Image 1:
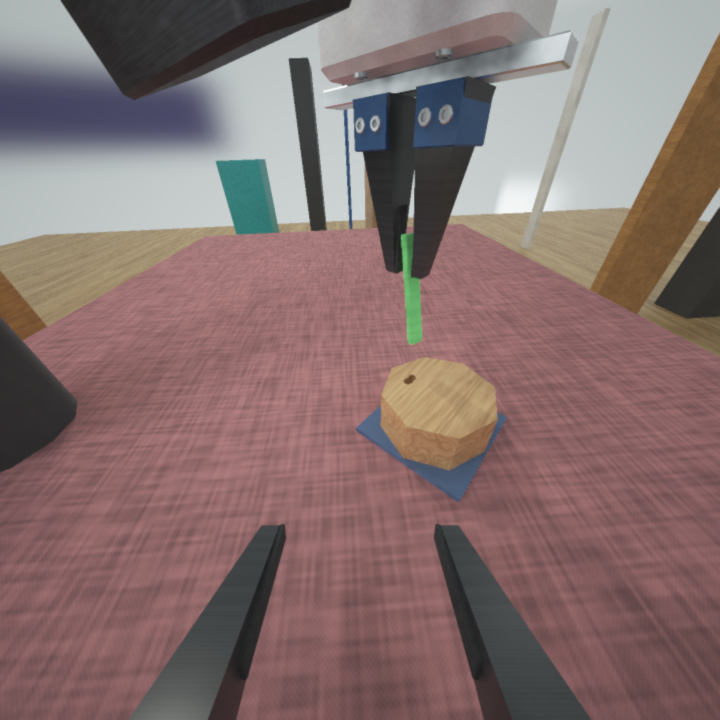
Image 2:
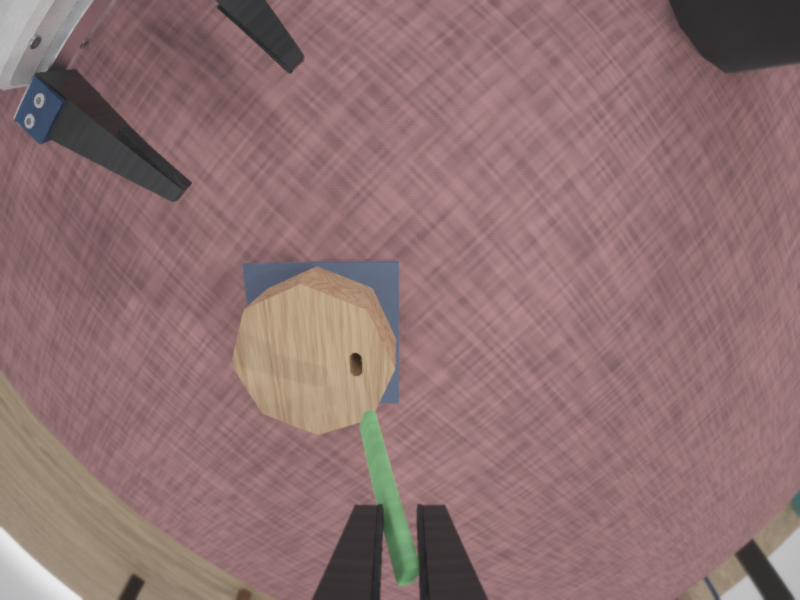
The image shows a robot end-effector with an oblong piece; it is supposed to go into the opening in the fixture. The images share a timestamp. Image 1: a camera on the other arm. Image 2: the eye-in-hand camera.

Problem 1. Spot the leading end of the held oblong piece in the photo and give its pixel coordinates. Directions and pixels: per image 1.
[415, 342]
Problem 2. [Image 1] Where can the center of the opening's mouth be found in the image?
[410, 378]
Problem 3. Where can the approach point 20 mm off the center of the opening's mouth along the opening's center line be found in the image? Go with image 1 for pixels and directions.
[413, 352]
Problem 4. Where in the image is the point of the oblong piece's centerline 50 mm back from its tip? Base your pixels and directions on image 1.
[410, 253]
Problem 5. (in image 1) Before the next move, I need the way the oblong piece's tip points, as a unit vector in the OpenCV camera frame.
[0.13, 0.91, 0.40]
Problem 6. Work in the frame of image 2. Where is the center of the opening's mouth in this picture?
[355, 365]
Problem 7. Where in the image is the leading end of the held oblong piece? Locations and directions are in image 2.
[367, 419]
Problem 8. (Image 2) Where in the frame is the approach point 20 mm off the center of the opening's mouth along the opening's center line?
[349, 394]
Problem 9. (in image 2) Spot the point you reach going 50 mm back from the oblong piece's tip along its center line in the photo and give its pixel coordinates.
[400, 546]
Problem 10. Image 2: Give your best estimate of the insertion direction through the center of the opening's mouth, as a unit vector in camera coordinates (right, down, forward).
[0.00, -0.31, 0.95]
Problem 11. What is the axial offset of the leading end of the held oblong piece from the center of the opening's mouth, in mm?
19 mm
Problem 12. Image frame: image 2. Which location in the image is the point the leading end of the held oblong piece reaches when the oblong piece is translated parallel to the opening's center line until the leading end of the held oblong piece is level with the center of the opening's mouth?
[371, 390]
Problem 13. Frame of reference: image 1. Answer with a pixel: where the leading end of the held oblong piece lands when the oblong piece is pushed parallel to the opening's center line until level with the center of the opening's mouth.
[412, 366]
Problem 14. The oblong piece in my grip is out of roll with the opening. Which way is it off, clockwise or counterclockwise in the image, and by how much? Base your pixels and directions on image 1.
Clockwise, by 16.6°.
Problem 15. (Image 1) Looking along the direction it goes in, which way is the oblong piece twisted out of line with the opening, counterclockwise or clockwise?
It's twisted 16.6° clockwise out of line.
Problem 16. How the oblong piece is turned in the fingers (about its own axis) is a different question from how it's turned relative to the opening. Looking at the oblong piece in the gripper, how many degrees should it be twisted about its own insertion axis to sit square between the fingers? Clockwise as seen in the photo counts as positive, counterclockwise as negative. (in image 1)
-17.3°
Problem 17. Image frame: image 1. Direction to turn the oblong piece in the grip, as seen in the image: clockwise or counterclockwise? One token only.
counterclockwise
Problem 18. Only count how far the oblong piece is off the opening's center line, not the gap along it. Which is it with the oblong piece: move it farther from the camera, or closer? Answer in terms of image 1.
Move it closer to the camera, 12 mm.
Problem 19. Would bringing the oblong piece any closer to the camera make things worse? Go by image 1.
No
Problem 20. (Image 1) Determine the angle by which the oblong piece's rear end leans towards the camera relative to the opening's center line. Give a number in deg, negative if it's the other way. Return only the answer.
-11.3
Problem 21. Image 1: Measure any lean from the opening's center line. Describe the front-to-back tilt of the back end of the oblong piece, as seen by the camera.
Leaning away from the camera
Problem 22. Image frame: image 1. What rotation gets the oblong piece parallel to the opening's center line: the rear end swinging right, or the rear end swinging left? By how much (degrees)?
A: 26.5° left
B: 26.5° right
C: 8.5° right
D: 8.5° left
C
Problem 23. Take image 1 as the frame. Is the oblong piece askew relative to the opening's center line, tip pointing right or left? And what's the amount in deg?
Right, 8.5°
